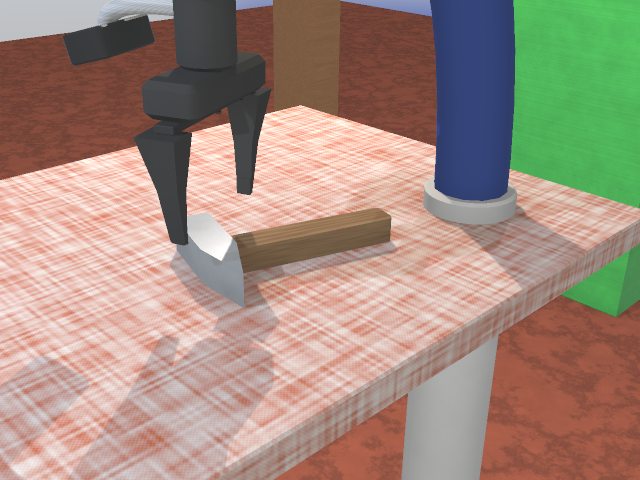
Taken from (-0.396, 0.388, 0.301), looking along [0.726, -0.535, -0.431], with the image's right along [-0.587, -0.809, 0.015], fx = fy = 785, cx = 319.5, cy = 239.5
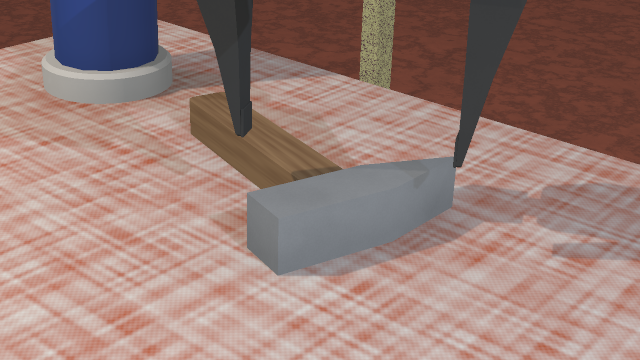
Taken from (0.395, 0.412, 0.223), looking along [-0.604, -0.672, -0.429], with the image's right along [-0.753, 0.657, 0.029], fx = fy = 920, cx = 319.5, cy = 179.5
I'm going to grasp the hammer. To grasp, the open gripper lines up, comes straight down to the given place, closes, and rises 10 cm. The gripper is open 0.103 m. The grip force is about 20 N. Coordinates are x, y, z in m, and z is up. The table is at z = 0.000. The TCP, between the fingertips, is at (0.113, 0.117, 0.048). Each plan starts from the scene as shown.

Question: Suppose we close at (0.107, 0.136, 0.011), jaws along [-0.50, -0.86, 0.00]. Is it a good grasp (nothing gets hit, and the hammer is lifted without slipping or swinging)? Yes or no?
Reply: Yes

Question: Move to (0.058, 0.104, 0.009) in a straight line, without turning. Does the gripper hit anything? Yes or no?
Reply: Yes

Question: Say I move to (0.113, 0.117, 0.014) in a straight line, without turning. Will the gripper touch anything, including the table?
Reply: No.

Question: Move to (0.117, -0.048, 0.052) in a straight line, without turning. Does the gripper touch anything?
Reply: No
